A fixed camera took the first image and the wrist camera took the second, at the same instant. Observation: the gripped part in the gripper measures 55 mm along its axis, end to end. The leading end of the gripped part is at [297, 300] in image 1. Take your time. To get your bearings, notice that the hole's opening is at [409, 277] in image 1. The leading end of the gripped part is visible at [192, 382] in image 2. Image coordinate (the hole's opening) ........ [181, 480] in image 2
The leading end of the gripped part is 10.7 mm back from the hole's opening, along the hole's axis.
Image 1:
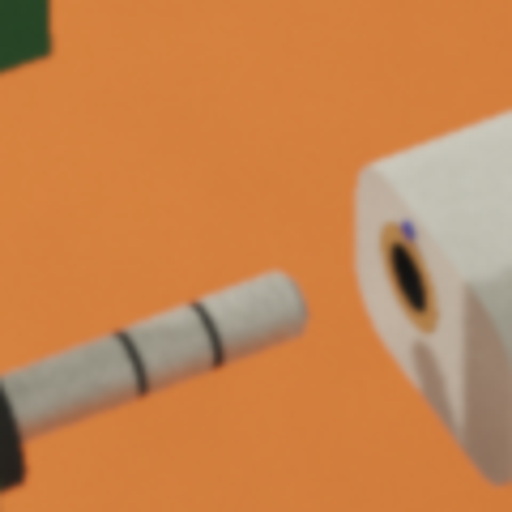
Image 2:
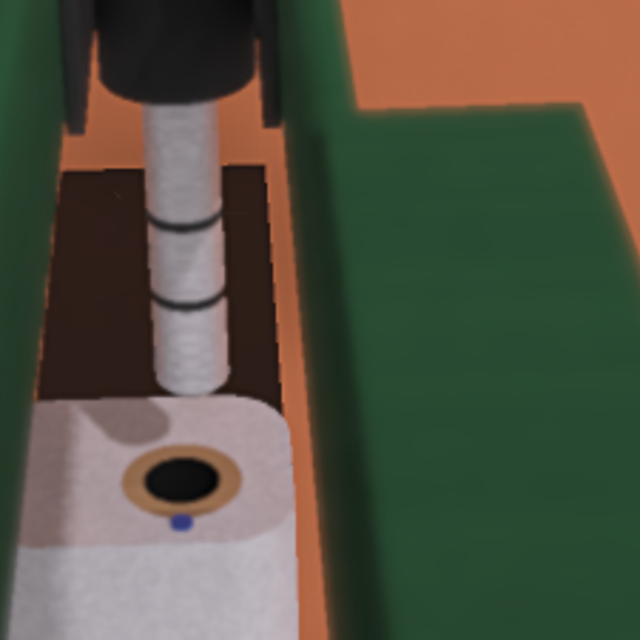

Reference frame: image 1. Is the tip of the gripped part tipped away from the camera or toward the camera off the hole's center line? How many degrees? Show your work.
Tip at [297, 300]
20 mm back along its center line: [96, 376]
If it were straight, that would be at [96, 376]
The difference has a component of 0.0 px toward the camera
At about 3.08 px/mm, that's 0.0 / 3.08 = 0.0 mm
Its back end leans asin(0.0 / 20) = 0° that way
Answer: 0°
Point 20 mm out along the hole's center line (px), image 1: [211, 353]
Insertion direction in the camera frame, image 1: [0.90, -0.33, 0.28]
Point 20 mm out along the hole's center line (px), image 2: [171, 283]
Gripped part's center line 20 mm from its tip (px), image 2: [182, 178]
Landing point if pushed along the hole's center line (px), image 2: [197, 486]
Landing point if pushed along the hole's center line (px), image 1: [401, 260]
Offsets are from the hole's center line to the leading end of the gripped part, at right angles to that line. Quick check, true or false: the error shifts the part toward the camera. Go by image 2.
True
